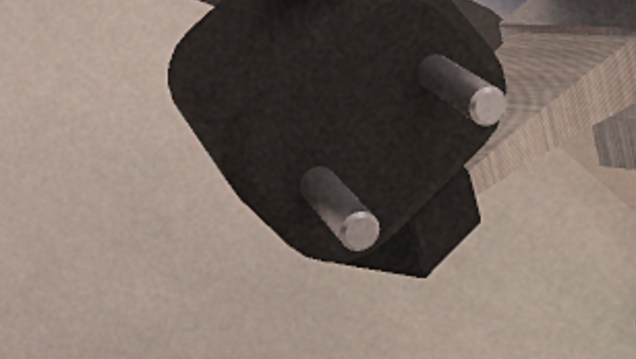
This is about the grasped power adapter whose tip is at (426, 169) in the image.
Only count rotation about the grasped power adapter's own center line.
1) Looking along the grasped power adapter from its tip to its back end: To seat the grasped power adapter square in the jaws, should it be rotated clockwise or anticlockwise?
clockwise

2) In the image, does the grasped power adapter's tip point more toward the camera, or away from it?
toward
